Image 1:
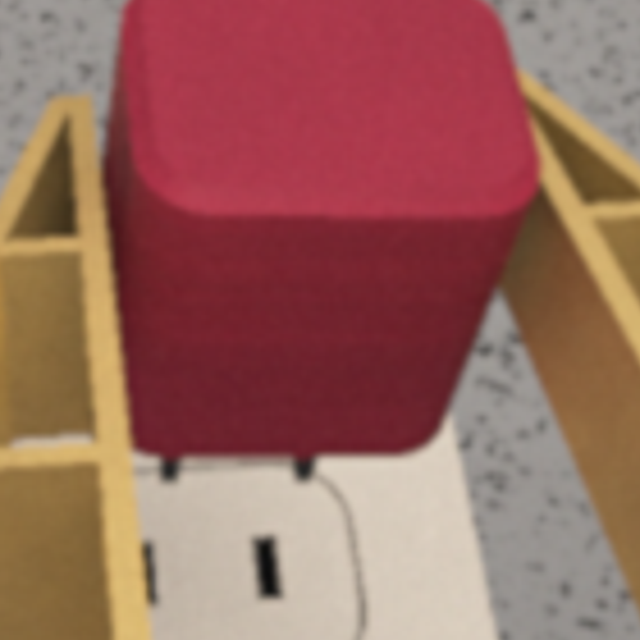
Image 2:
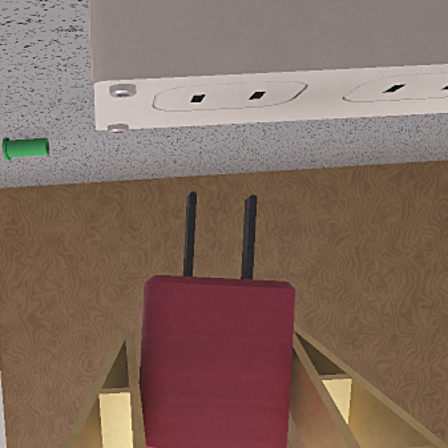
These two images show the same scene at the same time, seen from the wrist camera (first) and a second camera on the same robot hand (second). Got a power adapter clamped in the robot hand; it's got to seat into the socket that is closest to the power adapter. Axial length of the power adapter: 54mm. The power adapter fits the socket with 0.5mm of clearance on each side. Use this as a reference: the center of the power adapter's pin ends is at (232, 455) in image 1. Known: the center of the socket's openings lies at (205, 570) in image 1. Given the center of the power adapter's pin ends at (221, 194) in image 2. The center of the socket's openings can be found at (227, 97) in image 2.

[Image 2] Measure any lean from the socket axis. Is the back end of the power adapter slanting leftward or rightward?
It slants leftward.
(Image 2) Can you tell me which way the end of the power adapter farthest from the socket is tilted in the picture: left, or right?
Left
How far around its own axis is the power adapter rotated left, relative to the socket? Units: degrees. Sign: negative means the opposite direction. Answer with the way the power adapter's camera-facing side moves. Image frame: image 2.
+1
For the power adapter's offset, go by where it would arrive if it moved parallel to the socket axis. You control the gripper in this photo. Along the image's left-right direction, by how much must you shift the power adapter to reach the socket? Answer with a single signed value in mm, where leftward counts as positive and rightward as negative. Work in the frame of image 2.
-2.3 mm
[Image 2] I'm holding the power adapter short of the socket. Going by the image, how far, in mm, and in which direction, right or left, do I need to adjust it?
2.3 mm, right
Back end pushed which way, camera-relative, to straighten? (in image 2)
Away from the camera.
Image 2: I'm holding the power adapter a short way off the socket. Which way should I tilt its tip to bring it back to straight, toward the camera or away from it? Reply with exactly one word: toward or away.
toward
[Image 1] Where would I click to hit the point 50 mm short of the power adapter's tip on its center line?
(321, 110)
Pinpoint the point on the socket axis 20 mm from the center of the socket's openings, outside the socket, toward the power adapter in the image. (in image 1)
(208, 460)
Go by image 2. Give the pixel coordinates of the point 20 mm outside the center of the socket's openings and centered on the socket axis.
(232, 192)
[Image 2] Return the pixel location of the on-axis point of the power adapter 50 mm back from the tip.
(209, 427)
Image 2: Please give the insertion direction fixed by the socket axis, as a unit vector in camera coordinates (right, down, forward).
[-0.06, -1.00, -0.07]
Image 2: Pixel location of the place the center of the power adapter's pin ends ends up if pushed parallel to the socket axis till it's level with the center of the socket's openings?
(216, 97)
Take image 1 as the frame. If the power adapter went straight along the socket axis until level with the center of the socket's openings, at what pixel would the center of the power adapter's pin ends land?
(227, 567)
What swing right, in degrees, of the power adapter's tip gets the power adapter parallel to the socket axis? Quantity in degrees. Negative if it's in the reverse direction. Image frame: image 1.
+7
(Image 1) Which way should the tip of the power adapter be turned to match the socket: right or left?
Right
